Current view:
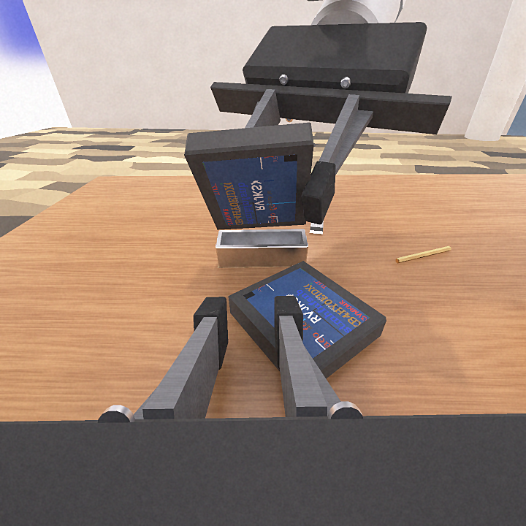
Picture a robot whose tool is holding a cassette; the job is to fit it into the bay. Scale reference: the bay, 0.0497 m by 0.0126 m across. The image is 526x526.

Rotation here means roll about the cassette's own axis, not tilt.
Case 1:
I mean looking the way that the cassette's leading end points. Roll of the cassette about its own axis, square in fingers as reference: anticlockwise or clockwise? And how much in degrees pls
anticlockwise, 25°
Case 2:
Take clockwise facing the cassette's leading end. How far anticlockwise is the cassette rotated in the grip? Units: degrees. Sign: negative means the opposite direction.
-25
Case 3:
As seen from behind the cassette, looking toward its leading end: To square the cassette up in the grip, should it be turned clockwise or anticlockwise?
clockwise
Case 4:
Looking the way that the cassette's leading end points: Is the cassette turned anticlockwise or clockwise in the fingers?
anticlockwise
